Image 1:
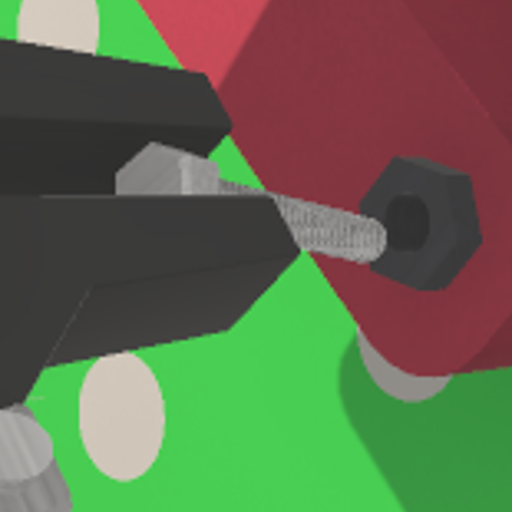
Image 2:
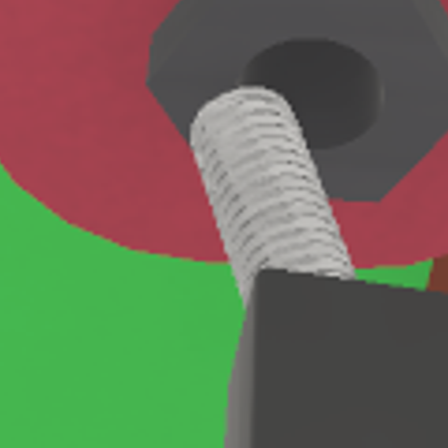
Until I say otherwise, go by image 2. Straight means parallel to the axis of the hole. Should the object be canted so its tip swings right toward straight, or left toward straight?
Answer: Right
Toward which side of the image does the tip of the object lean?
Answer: Left
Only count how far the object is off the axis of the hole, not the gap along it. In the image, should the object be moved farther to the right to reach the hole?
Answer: Yes
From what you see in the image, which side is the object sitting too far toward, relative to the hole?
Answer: The left
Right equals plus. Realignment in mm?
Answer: 2.5 mm
